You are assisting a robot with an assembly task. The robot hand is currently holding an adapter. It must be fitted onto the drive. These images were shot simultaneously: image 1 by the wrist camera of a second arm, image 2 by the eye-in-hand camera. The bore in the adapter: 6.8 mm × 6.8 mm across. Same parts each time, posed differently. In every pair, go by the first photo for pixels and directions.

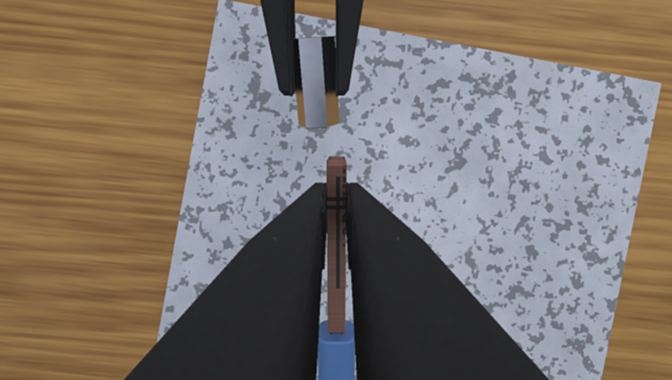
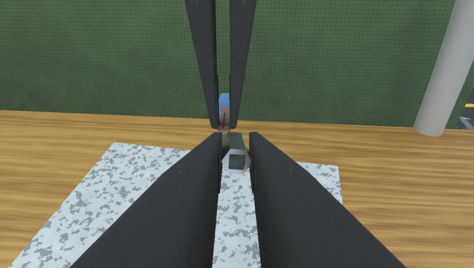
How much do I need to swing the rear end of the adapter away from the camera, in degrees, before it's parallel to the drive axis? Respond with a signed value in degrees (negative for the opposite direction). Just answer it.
0

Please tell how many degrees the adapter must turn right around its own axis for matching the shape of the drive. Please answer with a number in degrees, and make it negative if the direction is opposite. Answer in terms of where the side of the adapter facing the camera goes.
5
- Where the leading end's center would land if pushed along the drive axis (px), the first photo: [319, 158]

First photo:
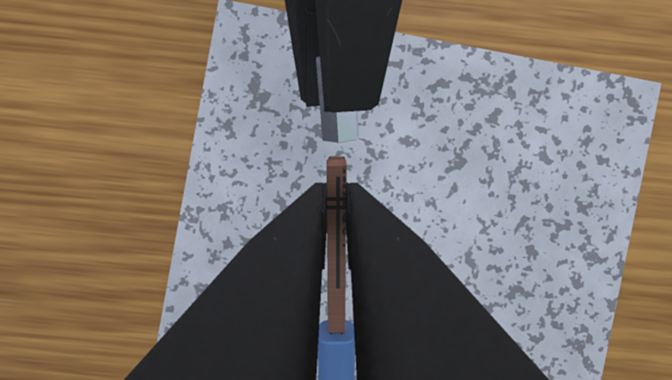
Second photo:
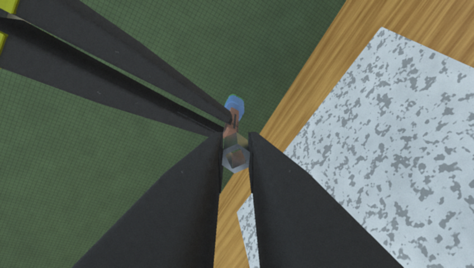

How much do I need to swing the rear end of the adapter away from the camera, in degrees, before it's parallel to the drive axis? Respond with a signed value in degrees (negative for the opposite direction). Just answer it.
0
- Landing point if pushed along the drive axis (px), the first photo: [340, 154]
